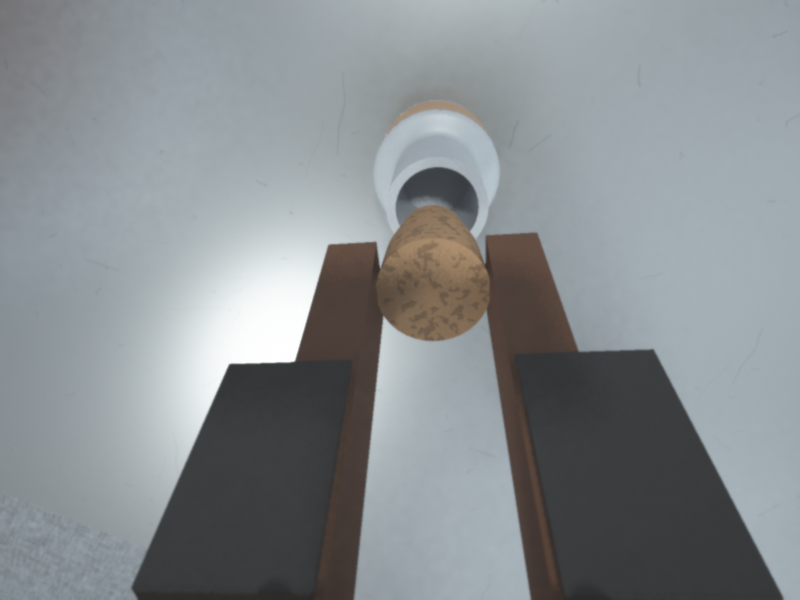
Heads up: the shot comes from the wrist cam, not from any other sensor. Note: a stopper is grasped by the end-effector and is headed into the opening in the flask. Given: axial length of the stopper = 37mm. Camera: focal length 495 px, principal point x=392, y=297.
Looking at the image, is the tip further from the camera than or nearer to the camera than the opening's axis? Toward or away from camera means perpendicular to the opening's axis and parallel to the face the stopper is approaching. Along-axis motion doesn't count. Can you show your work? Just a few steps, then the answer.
Tip at x=432, y=236, opening at x=436, y=208
Gap along the axis ≈ 9.7 mm
Pushed straight in, it lands at x=432, y=225
Its miss has a component of 16.7 px further from the camera
Scale that way ≈ 3.14 px/mm
Offset = 16.7 / 3.14 = 5.3 mm
=> Further
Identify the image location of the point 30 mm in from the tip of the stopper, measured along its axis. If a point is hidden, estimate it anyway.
x=432, y=279
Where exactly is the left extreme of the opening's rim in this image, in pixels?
x=395, y=210
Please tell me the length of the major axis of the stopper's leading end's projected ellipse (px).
65 px
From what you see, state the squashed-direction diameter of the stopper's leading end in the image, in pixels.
61 px
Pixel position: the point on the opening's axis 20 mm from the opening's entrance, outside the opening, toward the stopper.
x=437, y=230
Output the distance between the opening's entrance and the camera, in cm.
15.4 cm
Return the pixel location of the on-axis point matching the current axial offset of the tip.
x=437, y=218
